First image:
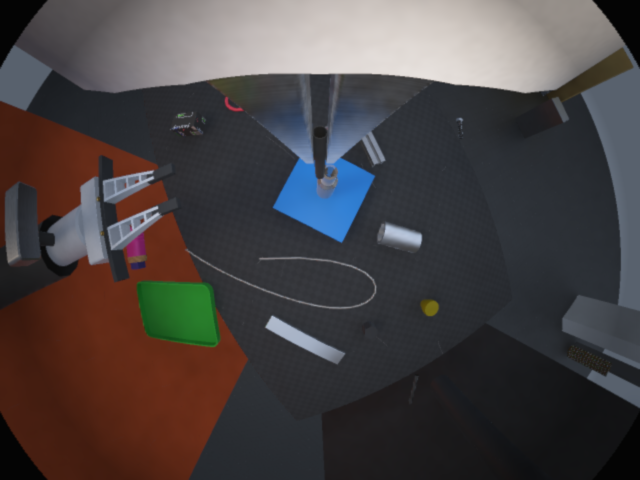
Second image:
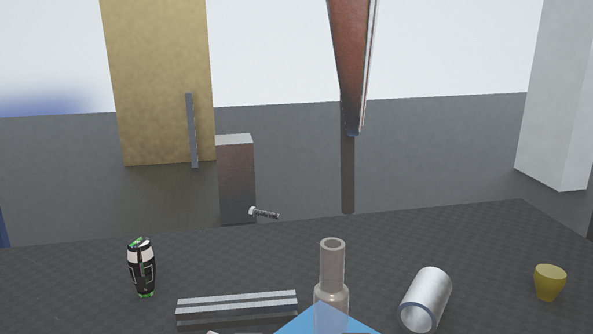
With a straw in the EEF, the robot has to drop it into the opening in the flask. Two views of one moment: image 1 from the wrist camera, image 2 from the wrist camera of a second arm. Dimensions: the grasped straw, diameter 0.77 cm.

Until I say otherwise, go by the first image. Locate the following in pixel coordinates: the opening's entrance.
(329, 171)
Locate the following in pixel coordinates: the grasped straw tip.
(319, 174)
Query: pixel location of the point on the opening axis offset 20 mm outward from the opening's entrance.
(331, 166)
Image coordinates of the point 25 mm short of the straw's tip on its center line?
(319, 165)
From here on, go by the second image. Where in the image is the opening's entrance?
(332, 243)
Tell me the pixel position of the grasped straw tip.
(347, 211)
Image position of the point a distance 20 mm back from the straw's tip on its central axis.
(347, 179)
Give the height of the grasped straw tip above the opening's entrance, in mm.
28
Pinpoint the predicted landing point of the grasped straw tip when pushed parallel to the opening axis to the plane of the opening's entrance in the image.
(346, 254)
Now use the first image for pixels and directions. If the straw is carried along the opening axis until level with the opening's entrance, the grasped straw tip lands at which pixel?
(319, 182)
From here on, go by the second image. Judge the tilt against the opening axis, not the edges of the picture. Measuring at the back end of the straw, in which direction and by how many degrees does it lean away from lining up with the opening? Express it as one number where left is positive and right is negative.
+2°
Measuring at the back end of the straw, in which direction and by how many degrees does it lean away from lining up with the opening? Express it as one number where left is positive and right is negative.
+2°
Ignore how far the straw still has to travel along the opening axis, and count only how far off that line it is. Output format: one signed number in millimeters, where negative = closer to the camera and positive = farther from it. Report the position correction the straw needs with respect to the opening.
12
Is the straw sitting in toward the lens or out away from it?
in
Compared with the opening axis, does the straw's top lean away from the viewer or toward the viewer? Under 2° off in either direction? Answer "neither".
neither
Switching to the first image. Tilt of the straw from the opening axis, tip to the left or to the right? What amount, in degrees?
1° right
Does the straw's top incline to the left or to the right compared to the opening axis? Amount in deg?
1° left
